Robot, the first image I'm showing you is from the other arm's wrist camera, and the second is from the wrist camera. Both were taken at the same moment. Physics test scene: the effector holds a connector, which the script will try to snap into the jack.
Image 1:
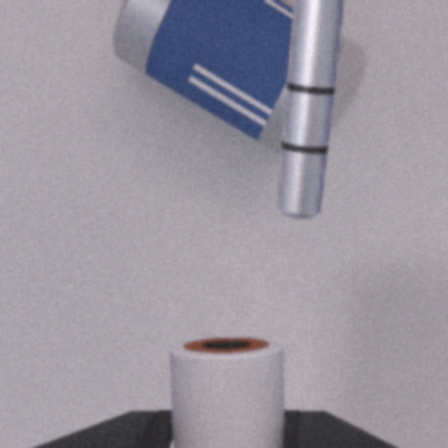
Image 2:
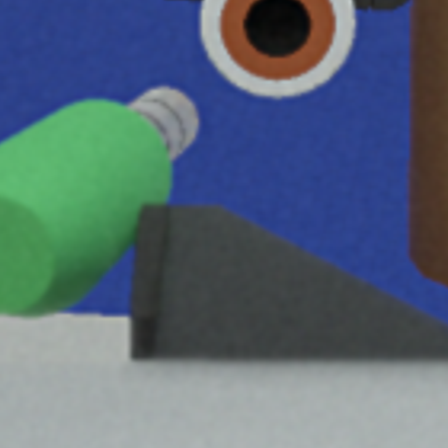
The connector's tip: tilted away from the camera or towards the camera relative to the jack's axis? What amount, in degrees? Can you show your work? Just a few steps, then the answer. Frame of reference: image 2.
Tip at [166, 120]
50 mm back along its center line: [35, 224]
If it were straight, that would be at [114, 361]
The difference has a component of 118.5 px towards the camera
At about 13.39 px/mm, that's 118.5 / 13.39 = 8.8 mm
Its rear end leans asin(8.8 / 50) = 10° that way, so its tip points away from the camera
Answer: away, 10°
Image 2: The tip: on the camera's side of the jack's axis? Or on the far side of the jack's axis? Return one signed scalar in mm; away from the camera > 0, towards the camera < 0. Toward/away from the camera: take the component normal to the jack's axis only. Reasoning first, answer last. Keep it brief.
Image 2: tip at [166, 120], jack at [277, 25]
Image 1: tip at [298, 215], jack at [226, 345]
Let g be the gap along the axis, d the offset away from image 2's camera, and s the offset to the right in image 2
s ≈ -9.6 mm
In image 2 it looks 9.3 mm out along the axis: 0.28 g + 0.96 d + 0.09 s = 9.3
In image 1 it looks 17.8 mm out along the axis: 0.98 g + 0.18 d + 0.03 s = 17.8
Solving: g = 17.4 mm, d = 5.5 mm
Answer: +5.5
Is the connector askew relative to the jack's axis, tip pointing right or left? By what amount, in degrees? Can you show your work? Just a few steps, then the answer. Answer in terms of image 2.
Tip at [166, 120]
50 mm back along its center line: [35, 224]
If it were straight, that would be at [114, 361]
The difference has a component of 94.1 px left
At about 14.79 px/mm, that's 94.1 / 14.79 = 6.4 mm
Its rear end leans asin(6.4 / 50) = 7° that way, so its tip points right
Answer: right, 7°
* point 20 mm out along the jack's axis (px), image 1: [222, 197]
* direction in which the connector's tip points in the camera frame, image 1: [-0.10, 0.91, 0.40]
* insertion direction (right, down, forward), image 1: [0.01, 0.97, 0.23]
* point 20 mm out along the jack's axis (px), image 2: [275, 85]
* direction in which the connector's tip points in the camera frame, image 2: [0.17, -0.18, 0.97]
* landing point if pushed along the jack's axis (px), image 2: [178, 65]
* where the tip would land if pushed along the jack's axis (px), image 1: [299, 338]
